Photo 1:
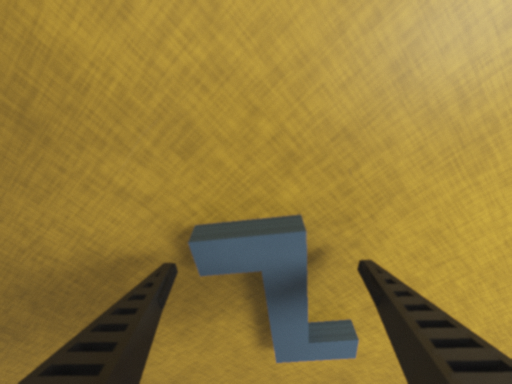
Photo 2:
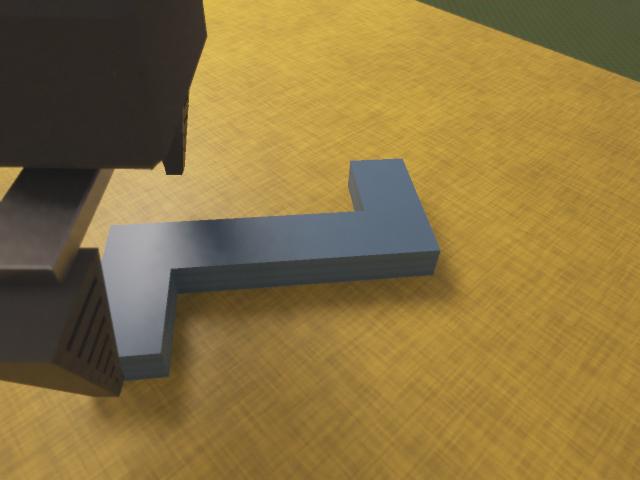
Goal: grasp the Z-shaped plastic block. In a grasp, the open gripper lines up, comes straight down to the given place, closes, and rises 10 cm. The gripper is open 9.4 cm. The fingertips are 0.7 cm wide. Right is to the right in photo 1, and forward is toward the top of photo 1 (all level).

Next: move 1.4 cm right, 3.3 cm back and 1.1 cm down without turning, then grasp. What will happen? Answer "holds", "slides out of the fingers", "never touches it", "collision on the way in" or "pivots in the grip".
holds
